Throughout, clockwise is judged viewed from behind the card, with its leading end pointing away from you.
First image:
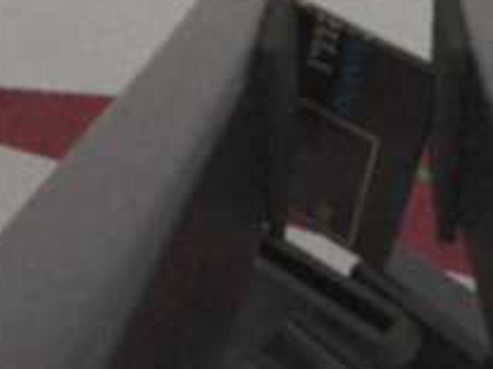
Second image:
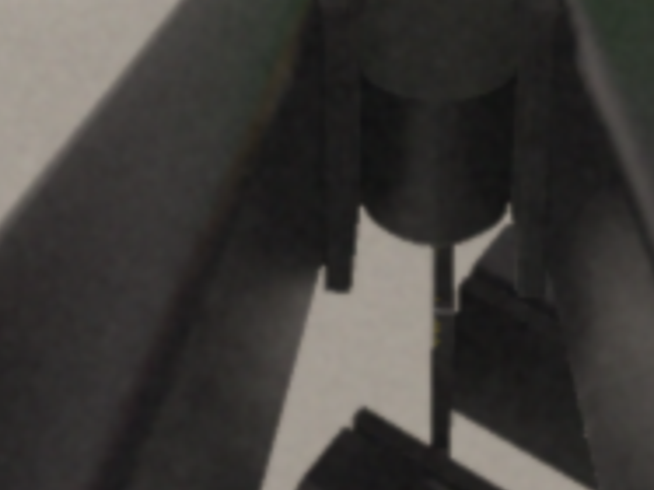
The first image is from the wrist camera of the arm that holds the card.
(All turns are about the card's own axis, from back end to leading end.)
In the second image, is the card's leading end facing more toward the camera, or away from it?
toward
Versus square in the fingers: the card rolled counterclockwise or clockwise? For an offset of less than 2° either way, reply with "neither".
clockwise
